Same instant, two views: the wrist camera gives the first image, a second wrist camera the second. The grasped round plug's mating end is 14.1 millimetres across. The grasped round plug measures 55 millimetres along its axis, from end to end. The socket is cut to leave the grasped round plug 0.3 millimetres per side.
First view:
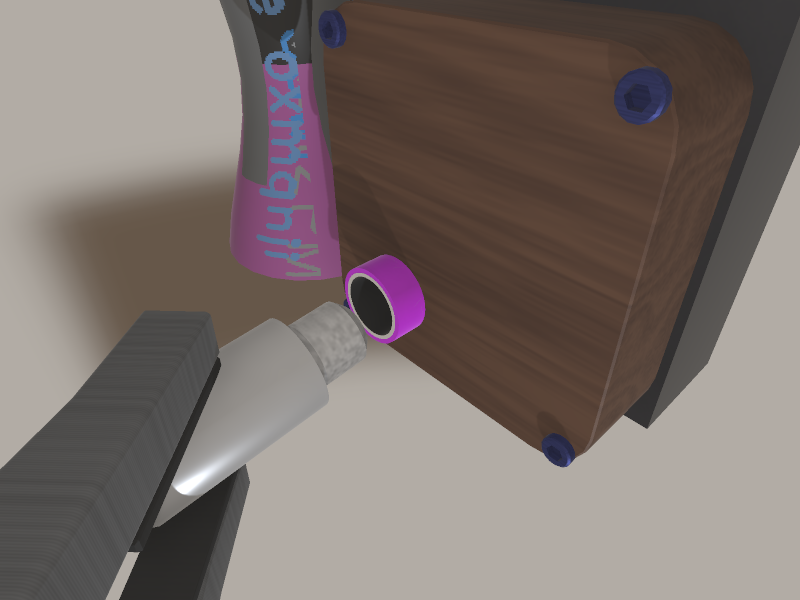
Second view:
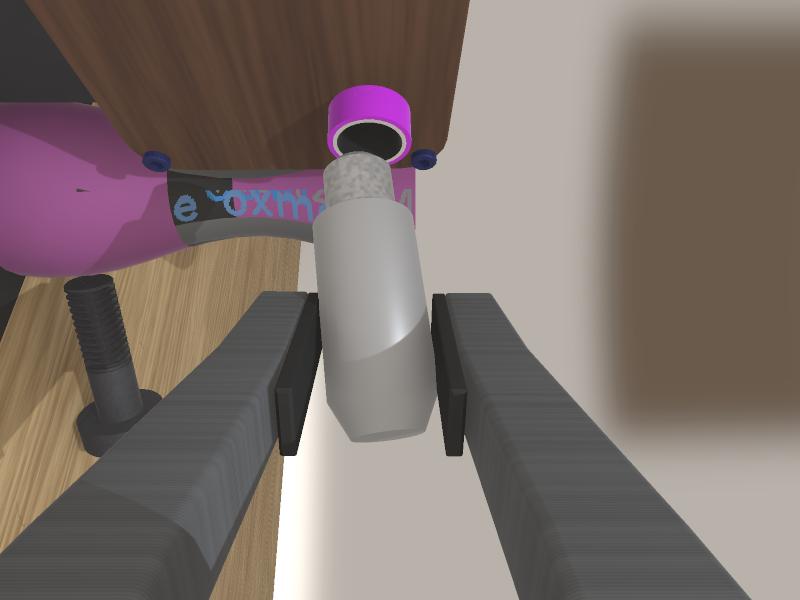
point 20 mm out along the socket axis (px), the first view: [296, 346]
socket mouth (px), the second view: [369, 143]
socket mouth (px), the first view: [370, 306]
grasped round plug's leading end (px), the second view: [356, 165]
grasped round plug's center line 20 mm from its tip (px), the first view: [271, 379]
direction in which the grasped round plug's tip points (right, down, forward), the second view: [-0.13, -0.93, 0.35]
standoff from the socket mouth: 10 mm

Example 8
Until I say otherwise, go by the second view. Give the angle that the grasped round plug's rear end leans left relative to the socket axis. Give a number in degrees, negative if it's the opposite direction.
-6.0

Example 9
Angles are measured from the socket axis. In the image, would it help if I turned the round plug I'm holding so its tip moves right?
Yes

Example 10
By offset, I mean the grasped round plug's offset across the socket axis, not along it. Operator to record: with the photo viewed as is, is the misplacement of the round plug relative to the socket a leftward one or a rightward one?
Leftward

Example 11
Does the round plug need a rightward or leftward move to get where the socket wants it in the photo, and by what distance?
Rightward, 3 mm
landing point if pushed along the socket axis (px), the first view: [386, 307]
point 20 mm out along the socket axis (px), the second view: [370, 222]

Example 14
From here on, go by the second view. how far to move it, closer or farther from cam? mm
farther, 5 mm

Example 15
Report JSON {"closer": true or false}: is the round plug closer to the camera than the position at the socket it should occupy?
{"closer": true}
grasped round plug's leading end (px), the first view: [352, 326]
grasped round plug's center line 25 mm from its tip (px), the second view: [369, 275]
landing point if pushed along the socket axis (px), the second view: [356, 128]

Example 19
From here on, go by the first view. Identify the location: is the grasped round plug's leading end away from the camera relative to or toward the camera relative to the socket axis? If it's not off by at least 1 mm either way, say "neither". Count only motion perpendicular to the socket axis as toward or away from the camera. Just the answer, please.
toward

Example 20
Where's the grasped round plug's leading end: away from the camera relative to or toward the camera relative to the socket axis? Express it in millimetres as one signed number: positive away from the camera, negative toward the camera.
-6
